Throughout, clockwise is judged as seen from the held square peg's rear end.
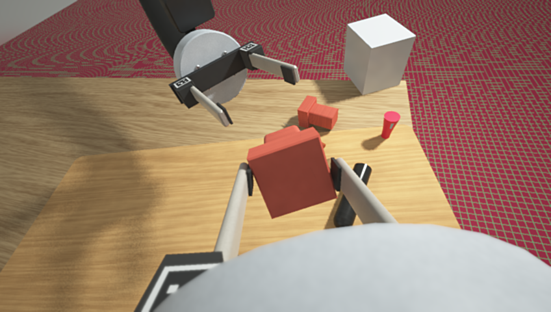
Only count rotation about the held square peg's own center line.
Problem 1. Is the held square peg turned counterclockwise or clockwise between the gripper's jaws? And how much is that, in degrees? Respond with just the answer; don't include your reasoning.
Counterclockwise, 17°
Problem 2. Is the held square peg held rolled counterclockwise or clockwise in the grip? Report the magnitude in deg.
Counterclockwise, 17°
